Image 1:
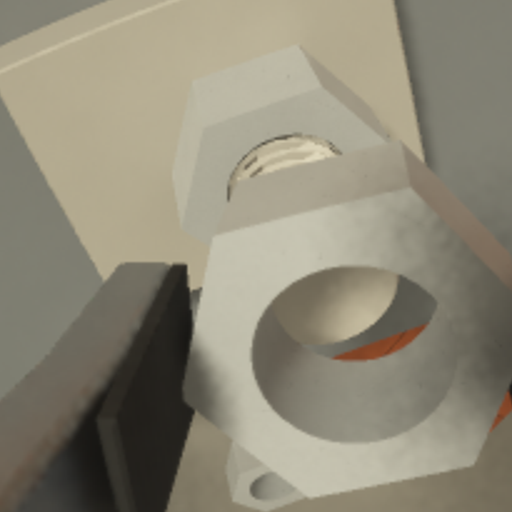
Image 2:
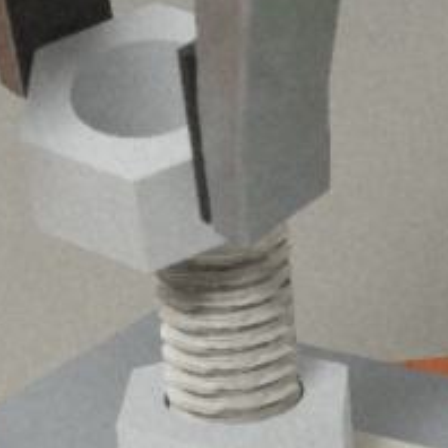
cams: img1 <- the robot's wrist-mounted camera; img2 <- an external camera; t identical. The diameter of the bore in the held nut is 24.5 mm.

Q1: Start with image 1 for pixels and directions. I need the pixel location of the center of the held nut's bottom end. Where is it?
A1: [354, 286]
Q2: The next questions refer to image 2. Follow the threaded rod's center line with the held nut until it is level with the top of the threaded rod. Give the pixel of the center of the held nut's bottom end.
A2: [165, 246]
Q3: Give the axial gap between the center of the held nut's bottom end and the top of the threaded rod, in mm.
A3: 12 mm
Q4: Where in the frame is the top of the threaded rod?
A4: [219, 226]
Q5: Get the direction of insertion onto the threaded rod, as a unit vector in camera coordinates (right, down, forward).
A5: [0.12, 0.93, 0.34]
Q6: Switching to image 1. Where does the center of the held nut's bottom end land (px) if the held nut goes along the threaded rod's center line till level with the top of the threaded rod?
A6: [333, 237]
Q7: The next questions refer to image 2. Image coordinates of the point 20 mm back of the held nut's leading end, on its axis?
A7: [145, 89]
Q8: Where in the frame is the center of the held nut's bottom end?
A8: [159, 181]
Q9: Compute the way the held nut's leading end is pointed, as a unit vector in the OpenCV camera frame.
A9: [0.19, 0.73, 0.66]
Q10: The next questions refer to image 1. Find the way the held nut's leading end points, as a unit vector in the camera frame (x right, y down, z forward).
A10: [0.00, -0.51, 0.86]
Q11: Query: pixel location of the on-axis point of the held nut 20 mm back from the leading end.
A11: [354, 358]
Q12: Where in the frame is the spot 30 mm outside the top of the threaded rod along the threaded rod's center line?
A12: [386, 437]
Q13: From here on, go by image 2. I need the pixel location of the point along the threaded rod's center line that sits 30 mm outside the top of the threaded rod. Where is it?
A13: [205, 58]
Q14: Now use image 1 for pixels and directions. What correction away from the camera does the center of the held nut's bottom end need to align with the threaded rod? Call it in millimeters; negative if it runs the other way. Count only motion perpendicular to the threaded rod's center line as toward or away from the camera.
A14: 11
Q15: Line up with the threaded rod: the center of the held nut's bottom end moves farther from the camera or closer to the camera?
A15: Farther
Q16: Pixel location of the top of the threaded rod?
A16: [331, 295]
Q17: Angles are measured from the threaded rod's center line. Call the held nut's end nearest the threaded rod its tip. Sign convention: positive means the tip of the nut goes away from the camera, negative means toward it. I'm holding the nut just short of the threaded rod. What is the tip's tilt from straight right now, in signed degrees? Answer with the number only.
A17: 20
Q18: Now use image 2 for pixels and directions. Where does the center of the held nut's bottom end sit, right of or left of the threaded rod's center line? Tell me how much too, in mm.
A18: Left, 9 mm
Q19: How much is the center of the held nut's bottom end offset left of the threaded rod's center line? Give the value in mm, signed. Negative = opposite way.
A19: 9
